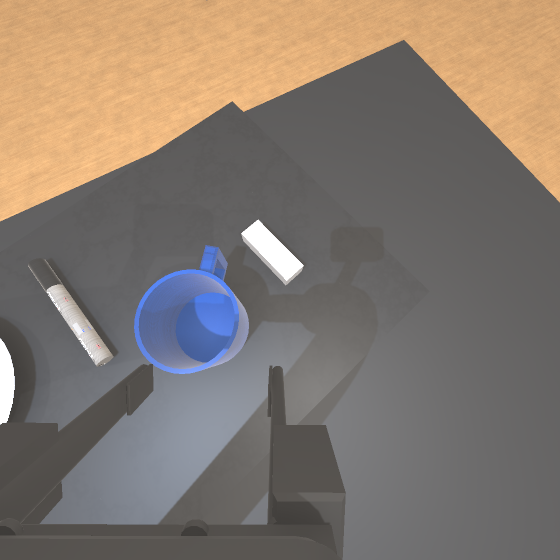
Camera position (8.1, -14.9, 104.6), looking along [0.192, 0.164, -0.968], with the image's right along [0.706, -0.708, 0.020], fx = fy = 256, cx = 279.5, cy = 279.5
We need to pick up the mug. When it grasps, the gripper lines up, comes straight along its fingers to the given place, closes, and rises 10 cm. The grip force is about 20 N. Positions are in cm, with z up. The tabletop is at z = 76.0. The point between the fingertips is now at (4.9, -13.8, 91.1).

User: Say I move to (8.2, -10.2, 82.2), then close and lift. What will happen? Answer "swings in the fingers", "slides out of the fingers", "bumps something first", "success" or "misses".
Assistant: success

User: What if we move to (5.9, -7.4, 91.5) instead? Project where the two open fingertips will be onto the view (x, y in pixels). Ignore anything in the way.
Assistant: (89, 273) and (199, 275)

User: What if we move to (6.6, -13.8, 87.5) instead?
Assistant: (200, 350) and (289, 351)

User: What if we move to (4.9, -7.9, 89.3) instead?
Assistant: (106, 300) and (202, 302)

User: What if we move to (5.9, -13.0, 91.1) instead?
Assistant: (160, 350) and (273, 352)

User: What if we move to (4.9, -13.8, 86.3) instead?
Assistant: (185, 368) and (270, 369)

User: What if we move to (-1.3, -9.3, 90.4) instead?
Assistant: (4, 400) and (119, 402)

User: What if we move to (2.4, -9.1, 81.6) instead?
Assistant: (146, 345) and (213, 346)
